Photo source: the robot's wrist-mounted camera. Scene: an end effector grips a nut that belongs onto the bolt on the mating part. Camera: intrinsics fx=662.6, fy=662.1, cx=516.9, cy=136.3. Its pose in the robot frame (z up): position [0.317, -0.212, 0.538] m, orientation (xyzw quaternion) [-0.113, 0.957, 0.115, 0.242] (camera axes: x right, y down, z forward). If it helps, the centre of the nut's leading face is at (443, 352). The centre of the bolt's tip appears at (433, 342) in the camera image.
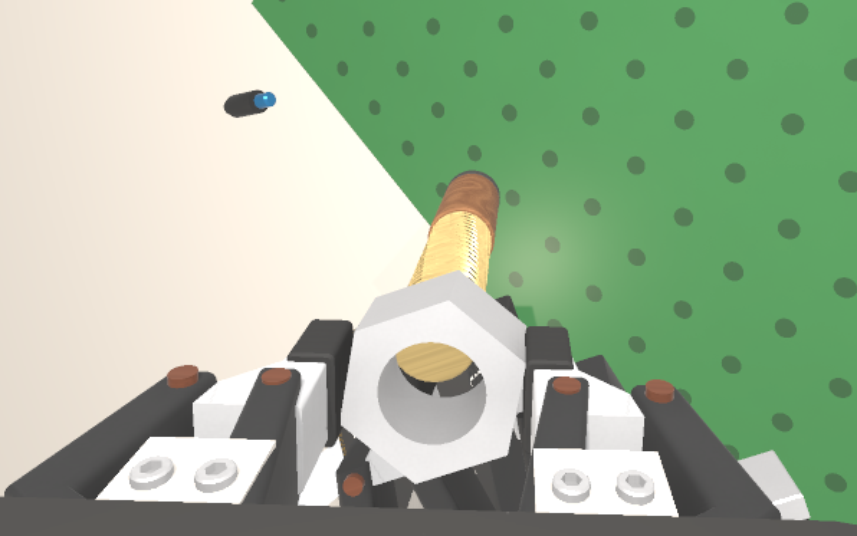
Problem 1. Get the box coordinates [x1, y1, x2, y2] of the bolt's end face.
[391, 302, 474, 381]
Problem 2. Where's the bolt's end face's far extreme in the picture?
(423, 379)
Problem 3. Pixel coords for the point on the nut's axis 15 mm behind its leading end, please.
(433, 388)
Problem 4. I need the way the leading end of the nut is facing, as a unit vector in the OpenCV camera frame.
[0.02, -0.13, 0.99]
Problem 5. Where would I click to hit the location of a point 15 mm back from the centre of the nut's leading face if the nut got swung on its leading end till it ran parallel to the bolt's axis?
(434, 390)
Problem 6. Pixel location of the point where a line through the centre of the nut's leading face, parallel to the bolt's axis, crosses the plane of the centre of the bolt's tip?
(445, 344)
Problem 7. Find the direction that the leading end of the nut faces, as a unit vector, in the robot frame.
[0.45, 0.14, -0.88]
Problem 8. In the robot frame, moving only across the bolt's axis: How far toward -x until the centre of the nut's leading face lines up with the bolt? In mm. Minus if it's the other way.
-2.4
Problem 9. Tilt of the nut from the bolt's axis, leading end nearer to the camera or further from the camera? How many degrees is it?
further, 2°
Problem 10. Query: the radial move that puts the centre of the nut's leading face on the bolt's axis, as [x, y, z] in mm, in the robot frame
[2.4, -0.2, 1.3]
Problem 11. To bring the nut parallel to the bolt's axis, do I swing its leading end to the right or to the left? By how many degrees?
left, 1°
